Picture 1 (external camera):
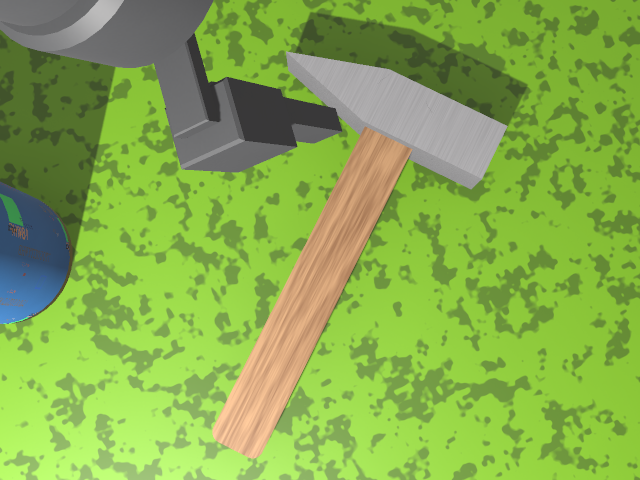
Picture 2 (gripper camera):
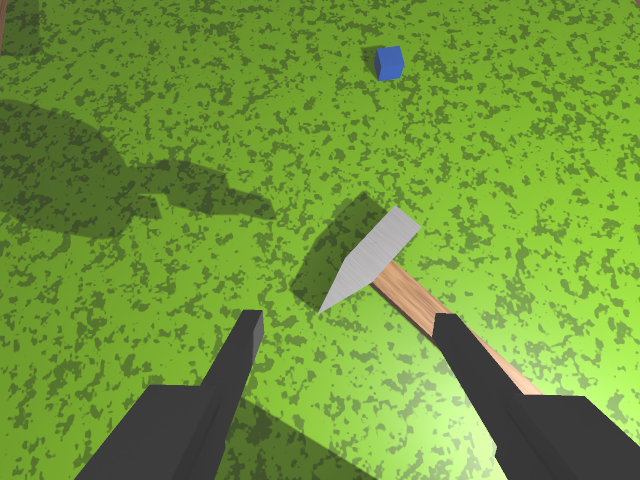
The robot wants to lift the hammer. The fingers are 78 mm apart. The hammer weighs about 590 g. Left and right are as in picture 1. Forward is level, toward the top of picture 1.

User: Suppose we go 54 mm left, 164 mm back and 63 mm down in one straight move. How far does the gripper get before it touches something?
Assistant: All the way
